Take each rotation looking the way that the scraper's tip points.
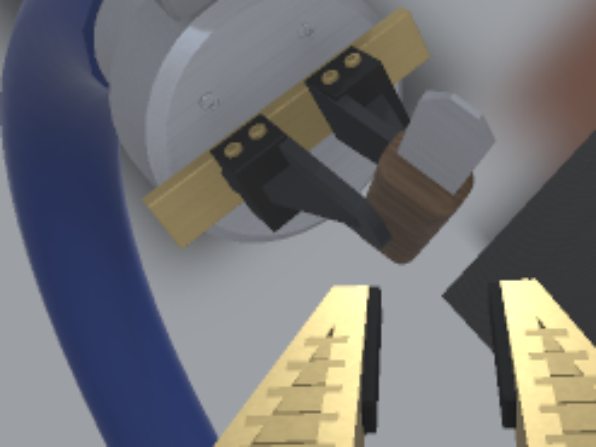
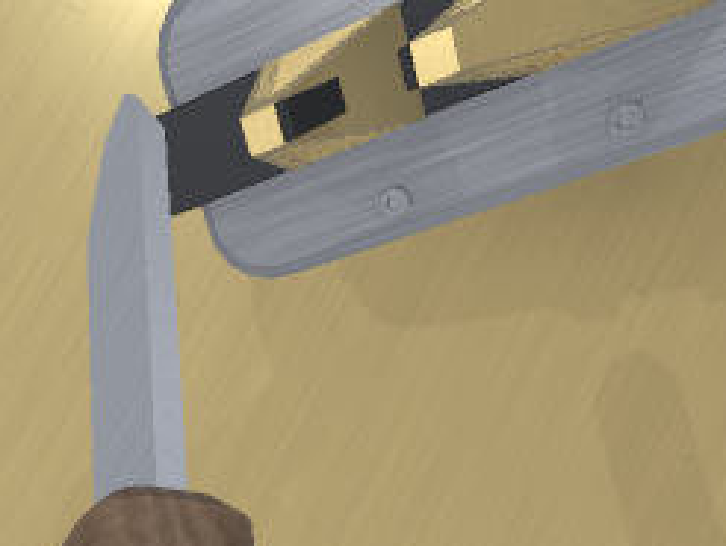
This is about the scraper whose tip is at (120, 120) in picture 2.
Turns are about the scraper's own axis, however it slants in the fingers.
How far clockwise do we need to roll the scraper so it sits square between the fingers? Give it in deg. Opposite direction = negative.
-13.2
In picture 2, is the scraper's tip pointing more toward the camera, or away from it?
away
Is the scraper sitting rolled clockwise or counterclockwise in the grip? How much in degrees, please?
clockwise, 13.2 degrees
